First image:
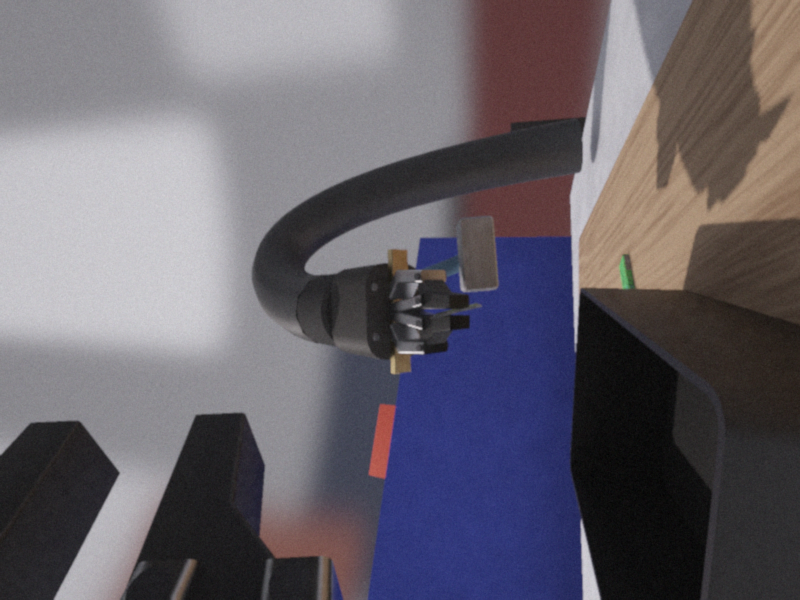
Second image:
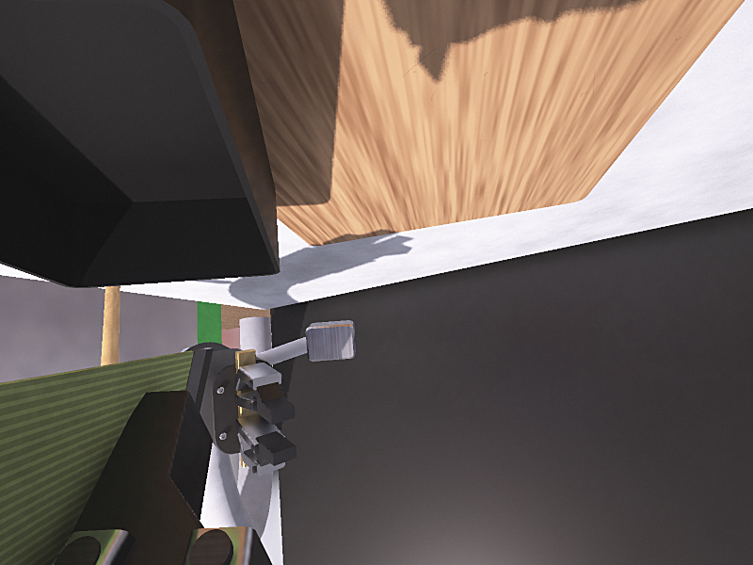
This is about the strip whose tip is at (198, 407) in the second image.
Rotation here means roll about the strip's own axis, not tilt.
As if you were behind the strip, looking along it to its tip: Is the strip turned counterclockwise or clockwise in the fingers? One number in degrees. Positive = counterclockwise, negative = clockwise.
-12.6
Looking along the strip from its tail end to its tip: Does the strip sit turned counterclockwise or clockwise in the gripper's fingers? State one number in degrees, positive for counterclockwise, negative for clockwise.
-12.6
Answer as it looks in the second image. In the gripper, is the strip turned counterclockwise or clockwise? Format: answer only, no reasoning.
clockwise
